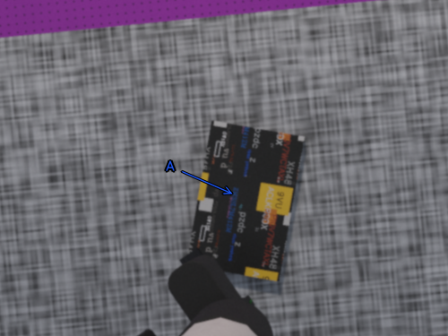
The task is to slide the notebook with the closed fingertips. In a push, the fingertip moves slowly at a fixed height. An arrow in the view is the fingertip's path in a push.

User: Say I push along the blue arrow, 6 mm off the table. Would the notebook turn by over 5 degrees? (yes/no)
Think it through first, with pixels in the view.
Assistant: The push goes from (182, 171) to (231, 193).
In the view, it goes mostly right.
The center of mass is at (245, 201).
The push's line passes through the center of mass.
Pushing right, through the center of mass, slides it with almost no turn.
Answer: no
